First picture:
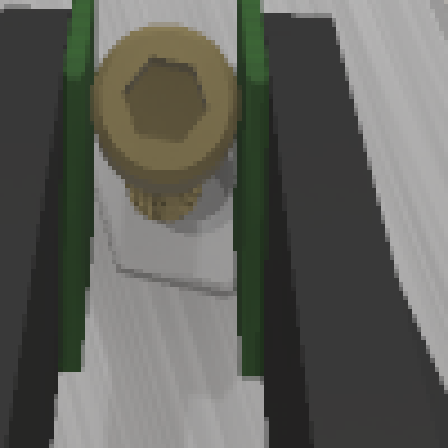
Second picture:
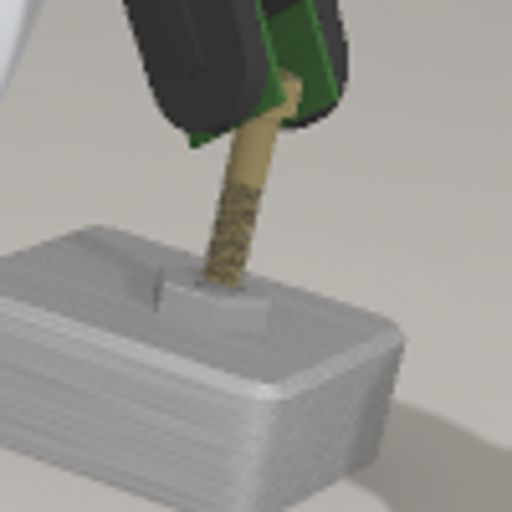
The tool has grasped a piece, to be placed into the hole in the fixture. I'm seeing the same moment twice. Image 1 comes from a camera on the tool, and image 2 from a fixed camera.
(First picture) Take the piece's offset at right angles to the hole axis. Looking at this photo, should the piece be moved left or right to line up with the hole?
It should be moved right.

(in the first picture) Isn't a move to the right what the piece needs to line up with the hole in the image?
Yes

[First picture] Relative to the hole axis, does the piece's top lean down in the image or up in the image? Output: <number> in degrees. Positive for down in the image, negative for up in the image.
0
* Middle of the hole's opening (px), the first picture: (192, 171)
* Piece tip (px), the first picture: (164, 180)
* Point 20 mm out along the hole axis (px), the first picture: (197, 119)
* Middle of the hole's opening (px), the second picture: (214, 282)
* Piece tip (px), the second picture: (222, 278)
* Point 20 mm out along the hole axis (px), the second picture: (246, 143)
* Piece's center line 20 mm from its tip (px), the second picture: (253, 140)
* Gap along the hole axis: 0.1 mm
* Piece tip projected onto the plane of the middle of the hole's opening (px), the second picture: (221, 280)
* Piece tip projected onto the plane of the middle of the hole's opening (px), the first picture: (164, 180)

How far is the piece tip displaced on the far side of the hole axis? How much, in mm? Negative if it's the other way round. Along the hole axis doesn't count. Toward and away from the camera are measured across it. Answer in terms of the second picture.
+2.1

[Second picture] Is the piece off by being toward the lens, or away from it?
Away from the lens, 2.1 mm.
